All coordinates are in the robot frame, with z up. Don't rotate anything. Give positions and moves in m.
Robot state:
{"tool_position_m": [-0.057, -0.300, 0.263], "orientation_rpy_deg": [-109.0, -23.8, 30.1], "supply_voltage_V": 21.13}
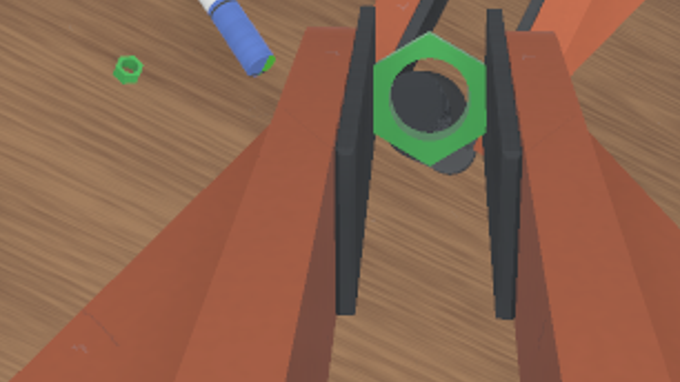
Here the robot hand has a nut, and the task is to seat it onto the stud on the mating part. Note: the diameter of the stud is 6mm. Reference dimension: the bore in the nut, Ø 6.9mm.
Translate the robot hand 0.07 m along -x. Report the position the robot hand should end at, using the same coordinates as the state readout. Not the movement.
[-0.127, -0.300, 0.263]
